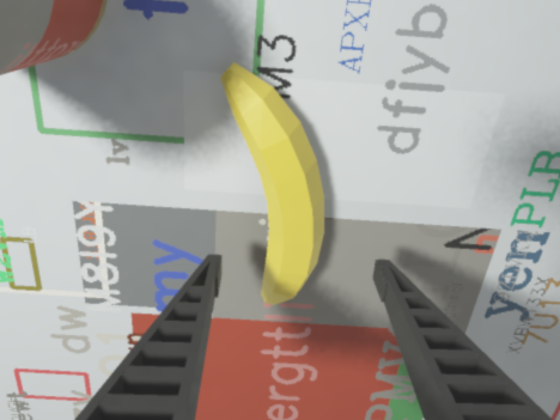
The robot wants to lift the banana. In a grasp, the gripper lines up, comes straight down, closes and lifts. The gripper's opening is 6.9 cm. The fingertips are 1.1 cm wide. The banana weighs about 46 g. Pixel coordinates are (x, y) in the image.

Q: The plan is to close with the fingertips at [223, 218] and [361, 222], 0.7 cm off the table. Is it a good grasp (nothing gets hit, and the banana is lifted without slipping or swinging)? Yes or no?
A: Yes
